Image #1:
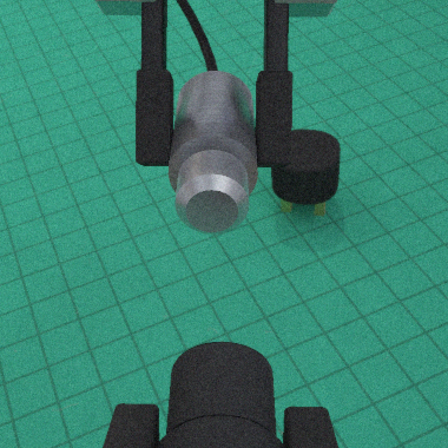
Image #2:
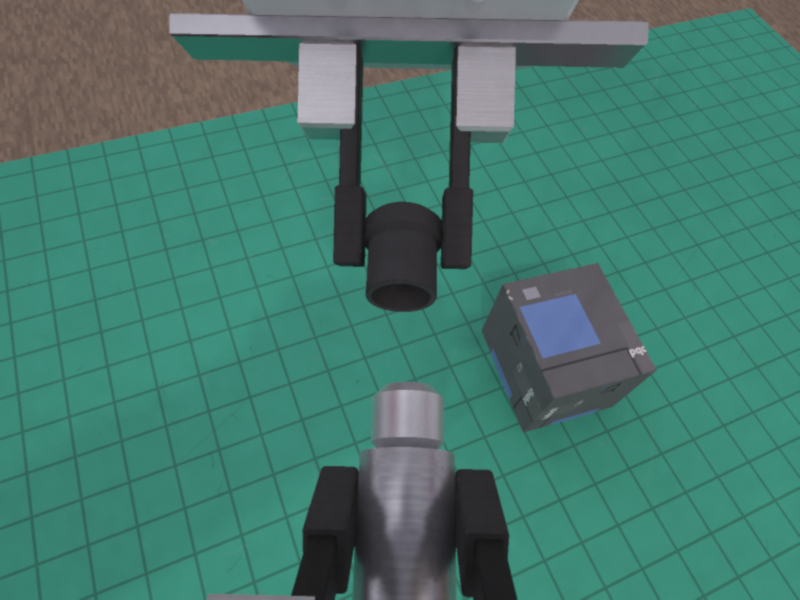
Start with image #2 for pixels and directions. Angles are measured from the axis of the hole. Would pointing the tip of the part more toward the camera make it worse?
Yes

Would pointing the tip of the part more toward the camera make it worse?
Yes

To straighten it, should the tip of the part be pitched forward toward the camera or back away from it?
The tip should be pitched back away from the camera.

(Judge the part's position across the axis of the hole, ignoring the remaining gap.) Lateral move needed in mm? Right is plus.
-2.4 mm

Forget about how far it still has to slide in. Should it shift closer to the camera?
No

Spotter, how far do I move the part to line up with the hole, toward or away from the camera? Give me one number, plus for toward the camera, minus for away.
-15.1 mm

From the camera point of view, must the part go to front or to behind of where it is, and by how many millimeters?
To behind, 15.1 mm
